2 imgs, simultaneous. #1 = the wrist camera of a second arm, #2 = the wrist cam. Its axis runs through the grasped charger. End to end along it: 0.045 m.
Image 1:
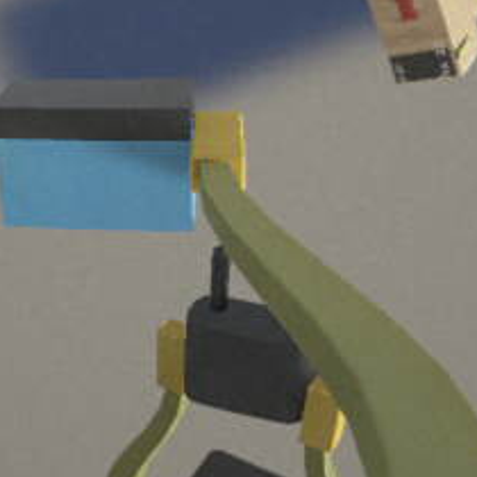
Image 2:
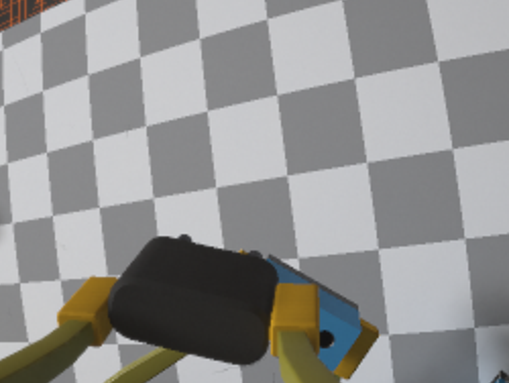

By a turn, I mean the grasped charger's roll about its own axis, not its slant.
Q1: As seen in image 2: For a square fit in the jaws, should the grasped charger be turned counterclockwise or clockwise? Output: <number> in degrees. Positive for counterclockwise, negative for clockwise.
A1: 11.9
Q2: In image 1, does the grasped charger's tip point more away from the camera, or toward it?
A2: toward
